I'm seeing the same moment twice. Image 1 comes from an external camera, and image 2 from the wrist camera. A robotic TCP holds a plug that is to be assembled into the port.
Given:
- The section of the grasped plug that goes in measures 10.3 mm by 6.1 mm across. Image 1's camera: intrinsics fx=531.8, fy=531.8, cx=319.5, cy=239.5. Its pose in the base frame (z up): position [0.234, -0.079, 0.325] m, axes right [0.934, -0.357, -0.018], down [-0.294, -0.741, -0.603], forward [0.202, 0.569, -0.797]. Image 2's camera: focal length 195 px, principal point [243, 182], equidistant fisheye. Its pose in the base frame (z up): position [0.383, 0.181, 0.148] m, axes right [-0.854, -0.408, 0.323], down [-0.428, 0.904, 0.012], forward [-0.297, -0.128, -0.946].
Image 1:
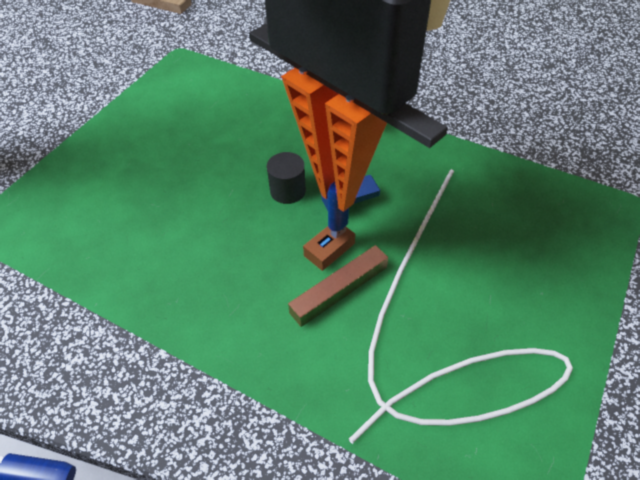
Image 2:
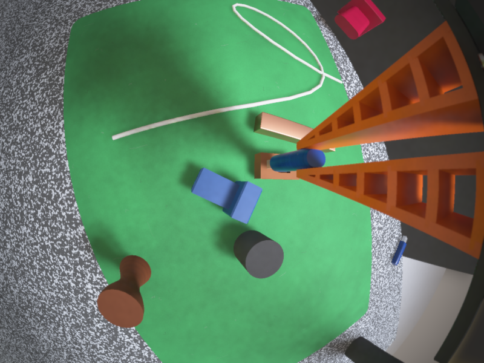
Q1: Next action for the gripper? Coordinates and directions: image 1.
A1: Move the plug 9.3 mm left and 6.5 mm closer to the camera. Then guide it straight in.
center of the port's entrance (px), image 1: [325, 241]
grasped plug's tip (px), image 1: [338, 232]
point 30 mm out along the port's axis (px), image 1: [325, 214]
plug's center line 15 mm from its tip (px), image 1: [338, 219]
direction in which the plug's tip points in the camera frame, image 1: [0.02, 0.60, 0.80]
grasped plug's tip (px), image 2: [272, 164]
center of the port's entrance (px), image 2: [284, 168]
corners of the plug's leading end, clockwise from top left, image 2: [266, 160], [278, 161], [278, 169], [266, 168]
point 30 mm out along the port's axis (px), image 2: [308, 166]
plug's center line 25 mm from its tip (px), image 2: [290, 161]
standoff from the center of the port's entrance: 1.3 mm
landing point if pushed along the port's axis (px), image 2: [271, 164]
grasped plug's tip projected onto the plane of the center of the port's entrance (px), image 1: [338, 233]
